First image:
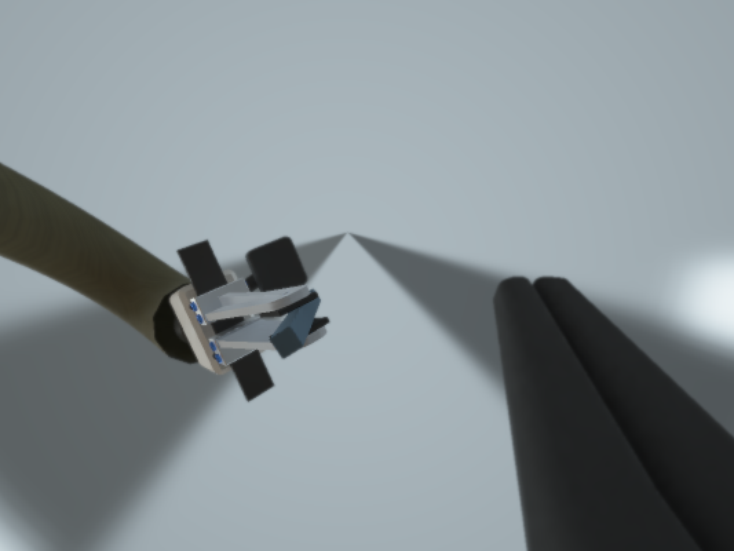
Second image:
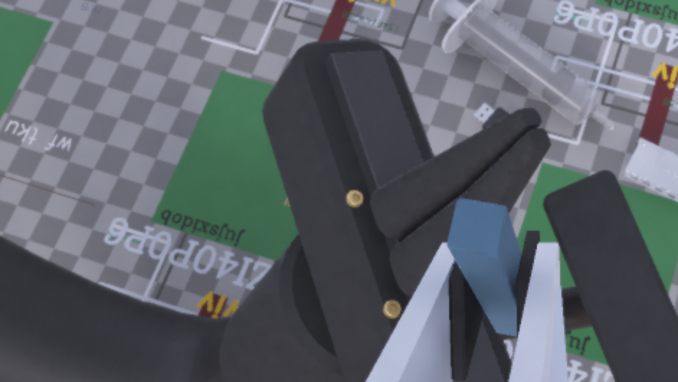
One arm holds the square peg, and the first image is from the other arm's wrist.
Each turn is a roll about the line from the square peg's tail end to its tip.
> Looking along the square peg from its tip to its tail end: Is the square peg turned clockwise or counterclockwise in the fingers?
counterclockwise
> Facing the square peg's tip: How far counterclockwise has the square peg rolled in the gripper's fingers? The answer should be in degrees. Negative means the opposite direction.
10
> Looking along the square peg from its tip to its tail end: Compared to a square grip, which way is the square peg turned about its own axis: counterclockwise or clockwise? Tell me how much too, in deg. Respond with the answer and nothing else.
counterclockwise, 10 degrees
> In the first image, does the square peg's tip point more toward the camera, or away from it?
toward
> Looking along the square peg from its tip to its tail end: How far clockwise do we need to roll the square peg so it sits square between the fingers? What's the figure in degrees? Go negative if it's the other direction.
10
